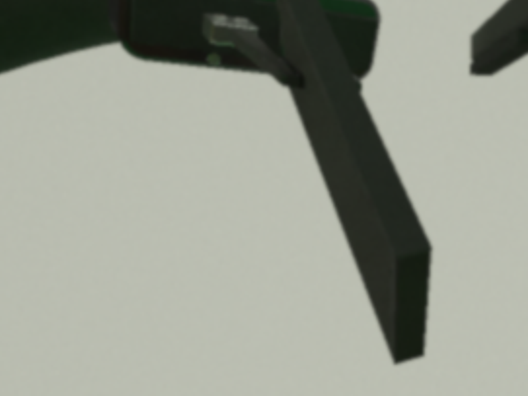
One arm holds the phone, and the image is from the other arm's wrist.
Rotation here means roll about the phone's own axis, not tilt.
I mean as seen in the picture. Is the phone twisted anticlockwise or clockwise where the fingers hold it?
anticlockwise
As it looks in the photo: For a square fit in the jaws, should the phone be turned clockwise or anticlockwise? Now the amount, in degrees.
18° clockwise
